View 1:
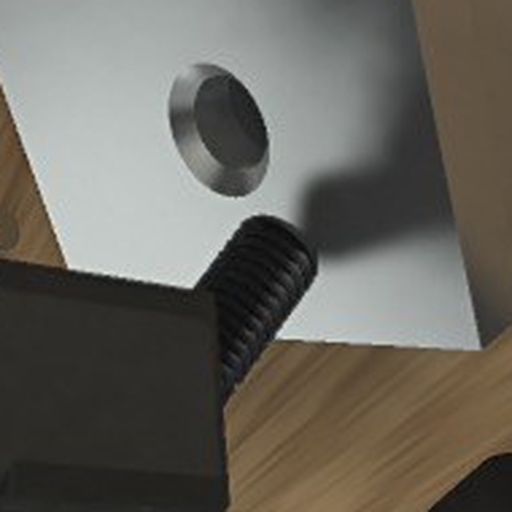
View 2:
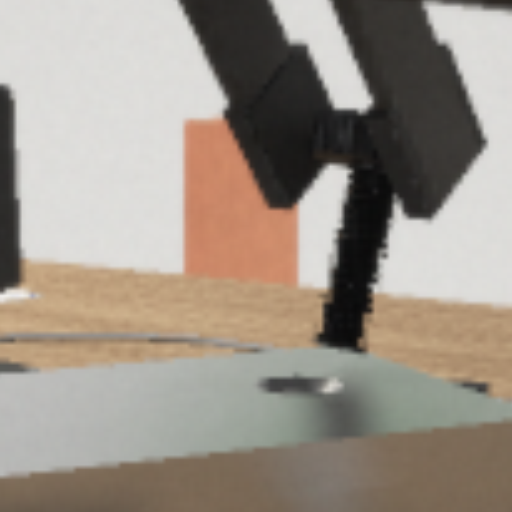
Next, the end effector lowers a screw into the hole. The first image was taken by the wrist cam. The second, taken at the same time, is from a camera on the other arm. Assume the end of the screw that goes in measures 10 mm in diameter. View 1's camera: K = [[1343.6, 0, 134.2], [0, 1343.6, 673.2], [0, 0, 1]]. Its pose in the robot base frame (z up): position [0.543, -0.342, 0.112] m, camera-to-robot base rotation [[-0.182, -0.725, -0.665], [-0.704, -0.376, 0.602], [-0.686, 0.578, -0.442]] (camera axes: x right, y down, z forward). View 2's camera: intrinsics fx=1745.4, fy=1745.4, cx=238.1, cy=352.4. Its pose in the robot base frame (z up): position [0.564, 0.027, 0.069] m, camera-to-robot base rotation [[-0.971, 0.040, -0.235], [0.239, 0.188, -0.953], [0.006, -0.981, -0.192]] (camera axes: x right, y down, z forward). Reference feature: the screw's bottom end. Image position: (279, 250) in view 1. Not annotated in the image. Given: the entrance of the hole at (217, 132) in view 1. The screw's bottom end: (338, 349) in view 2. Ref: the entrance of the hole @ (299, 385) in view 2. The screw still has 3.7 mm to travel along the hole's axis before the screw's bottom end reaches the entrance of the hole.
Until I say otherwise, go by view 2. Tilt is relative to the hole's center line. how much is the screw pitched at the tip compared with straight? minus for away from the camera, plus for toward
+11°
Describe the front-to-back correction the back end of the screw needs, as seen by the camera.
Leaning toward the camera
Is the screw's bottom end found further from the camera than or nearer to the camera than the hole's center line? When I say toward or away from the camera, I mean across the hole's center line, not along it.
Further
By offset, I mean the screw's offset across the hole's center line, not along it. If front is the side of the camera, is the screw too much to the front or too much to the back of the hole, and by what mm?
Too much to the back, 12.6 mm.
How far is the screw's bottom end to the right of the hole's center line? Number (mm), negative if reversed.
6.4
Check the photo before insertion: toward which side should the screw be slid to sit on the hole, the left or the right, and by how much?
The left, 6.4 mm
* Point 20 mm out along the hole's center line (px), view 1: (86, 211)
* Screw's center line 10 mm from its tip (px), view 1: (232, 314)
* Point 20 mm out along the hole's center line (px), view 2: (300, 263)
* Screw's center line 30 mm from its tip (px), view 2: (375, 175)
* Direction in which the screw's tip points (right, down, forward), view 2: [-0.21, 0.98, 0.01]
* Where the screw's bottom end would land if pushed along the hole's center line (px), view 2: (338, 370)
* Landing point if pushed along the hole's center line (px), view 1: (301, 235)
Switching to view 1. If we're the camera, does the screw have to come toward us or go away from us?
away from us
